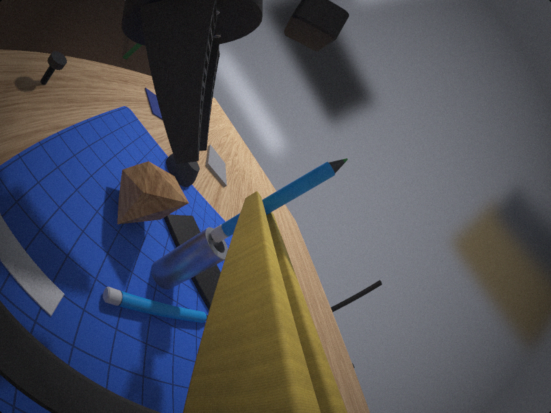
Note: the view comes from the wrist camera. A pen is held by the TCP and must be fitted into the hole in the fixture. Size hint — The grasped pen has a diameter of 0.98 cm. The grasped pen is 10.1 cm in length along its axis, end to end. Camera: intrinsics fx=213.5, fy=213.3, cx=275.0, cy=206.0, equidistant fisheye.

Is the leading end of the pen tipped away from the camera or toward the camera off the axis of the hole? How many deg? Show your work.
If it were straight, the pen would be seen about 64° from end-on
It's seen about 62° from end-on
Its rear end leans 64 - 62 = 2° toward the camera, so its leading end points away from the camera
So: Away, 2 deg
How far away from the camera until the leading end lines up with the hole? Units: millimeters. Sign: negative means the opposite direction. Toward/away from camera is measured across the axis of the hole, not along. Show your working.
Leading end at (214, 236), hole at (217, 242)
Gap along the axis ≈ 1.2 mm
Pushed straight in, it lands at (213, 237)
Its miss has a component of 1.3 px toward the camera
Scale that way ≈ 0.62 px/mm
Offset = 1.3 / 0.62 = 2.1 mm
So: +2.1
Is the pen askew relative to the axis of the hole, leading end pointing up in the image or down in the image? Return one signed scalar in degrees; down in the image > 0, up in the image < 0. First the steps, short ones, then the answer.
Leading end at (214, 236)
50 mm back along its center line: (277, 199)
If it were straight, that would be at (277, 199)
The difference has a component of 0.6 px down in the image
At about 1.6 px/mm, that's 0.6 / 1.6 = 0.4 mm
Its rear end leans asin(0.4 / 50) = 0° that way
So: 0
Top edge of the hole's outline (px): (212, 233)
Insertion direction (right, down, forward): [-0.85, 0.51, 0.13]
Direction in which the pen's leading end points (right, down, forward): [-0.85, 0.50, 0.16]
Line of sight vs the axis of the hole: 64 deg
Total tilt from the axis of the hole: 2 deg
